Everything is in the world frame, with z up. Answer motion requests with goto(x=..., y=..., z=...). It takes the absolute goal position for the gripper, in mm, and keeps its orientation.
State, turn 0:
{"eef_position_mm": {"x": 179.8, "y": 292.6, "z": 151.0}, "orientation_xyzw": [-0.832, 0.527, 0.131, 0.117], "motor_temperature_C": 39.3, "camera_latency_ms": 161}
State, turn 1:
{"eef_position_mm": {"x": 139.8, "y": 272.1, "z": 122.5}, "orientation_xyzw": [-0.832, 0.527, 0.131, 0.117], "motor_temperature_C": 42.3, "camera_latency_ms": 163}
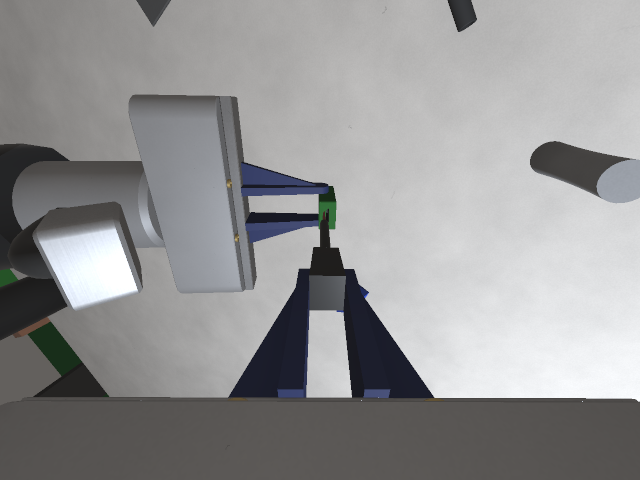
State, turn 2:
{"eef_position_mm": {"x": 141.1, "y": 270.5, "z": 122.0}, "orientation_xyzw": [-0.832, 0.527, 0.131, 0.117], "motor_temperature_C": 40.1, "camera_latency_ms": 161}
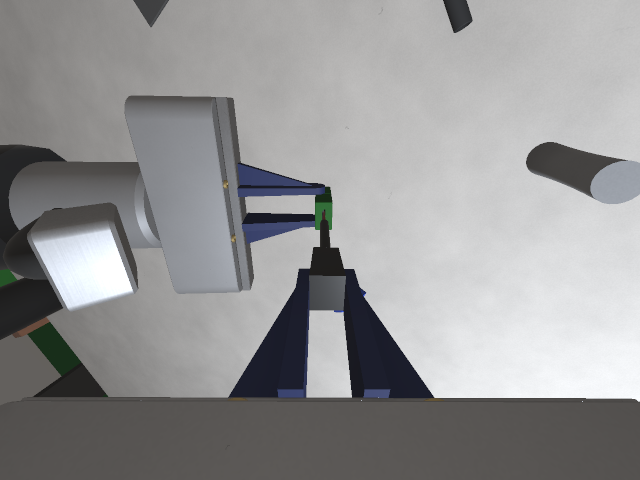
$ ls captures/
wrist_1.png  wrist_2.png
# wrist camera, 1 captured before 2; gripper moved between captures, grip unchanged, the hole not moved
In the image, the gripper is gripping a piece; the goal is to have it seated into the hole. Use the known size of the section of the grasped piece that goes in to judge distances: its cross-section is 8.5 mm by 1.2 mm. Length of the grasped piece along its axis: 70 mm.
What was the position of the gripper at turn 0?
{"x": 179.8, "y": 292.6, "z": 151.0}

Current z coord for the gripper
122.0 mm
